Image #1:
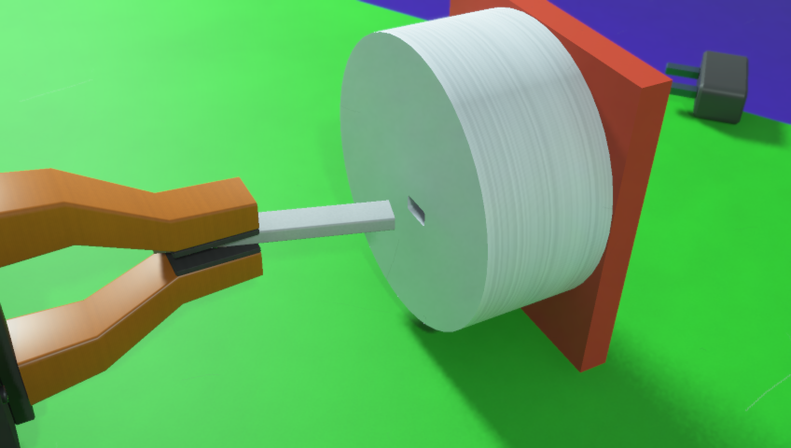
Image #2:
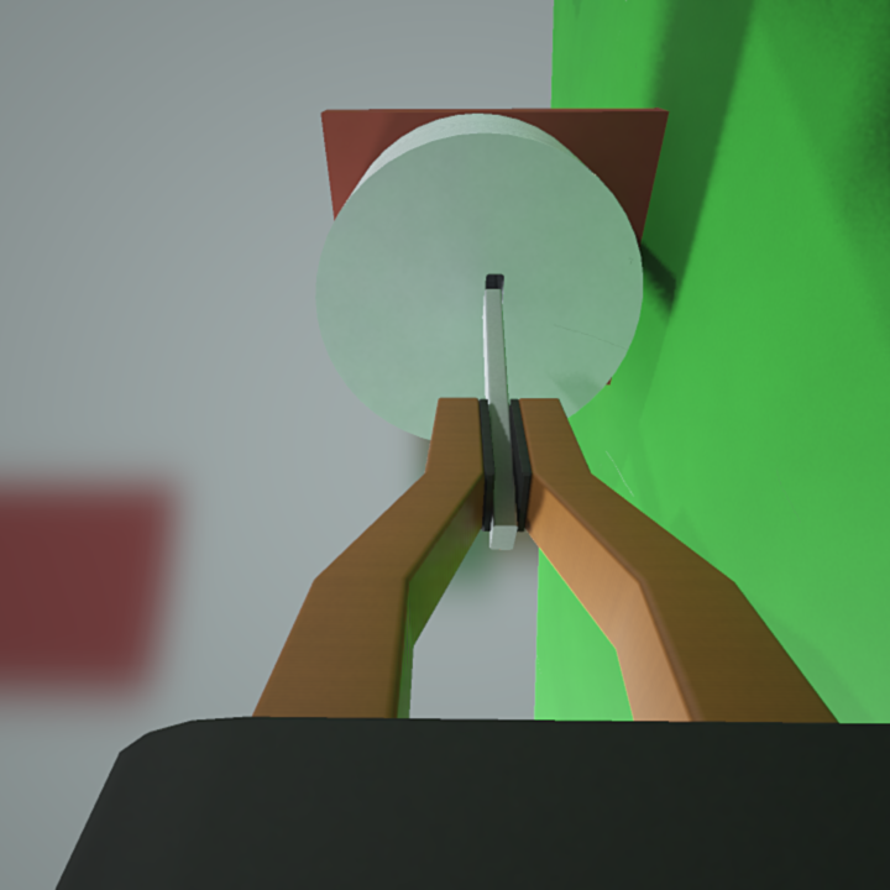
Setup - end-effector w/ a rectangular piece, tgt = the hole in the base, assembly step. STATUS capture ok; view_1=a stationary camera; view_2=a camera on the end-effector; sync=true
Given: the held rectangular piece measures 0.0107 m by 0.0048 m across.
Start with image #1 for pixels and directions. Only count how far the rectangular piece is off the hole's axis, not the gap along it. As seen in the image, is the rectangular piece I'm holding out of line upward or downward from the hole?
upward
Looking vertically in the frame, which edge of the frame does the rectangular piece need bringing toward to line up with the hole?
The bottom edge
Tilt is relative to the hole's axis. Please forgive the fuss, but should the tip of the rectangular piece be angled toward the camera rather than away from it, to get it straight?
No
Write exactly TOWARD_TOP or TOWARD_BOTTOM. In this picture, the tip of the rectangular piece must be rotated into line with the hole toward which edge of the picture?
TOWARD_TOP
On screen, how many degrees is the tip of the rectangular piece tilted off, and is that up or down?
11°, down
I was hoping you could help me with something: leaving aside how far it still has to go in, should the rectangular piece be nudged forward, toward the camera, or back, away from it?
back
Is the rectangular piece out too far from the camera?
No
